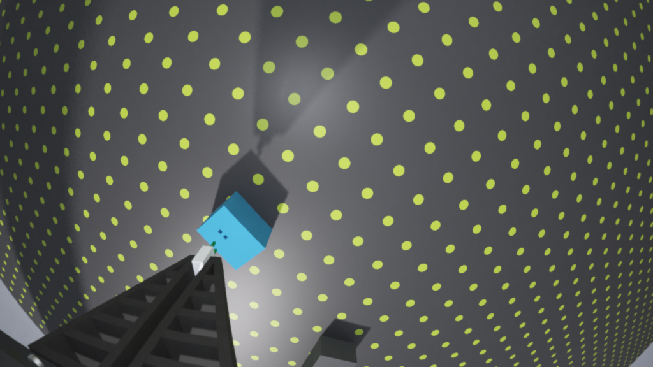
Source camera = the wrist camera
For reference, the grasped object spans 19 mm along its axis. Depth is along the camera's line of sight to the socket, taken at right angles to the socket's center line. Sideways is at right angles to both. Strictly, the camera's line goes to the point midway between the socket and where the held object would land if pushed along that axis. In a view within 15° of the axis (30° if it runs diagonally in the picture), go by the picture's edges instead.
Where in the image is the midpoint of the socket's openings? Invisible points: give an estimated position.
[222, 234]

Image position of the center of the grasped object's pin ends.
[215, 246]

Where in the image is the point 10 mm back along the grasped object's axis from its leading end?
[207, 258]

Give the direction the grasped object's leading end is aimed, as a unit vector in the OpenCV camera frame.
[-0.01, -0.28, 0.96]

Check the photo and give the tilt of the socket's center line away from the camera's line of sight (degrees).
33.9

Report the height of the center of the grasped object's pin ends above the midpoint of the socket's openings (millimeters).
12

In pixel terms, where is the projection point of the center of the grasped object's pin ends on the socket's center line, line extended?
[214, 247]

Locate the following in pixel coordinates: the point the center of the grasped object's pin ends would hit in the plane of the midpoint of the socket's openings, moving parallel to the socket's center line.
[223, 233]

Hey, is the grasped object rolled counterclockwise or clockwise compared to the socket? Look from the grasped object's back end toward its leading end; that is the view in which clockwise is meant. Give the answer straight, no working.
Clockwise

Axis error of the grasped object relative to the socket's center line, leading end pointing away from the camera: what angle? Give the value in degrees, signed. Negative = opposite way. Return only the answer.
0.3

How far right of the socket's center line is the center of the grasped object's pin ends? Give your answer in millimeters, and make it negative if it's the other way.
0
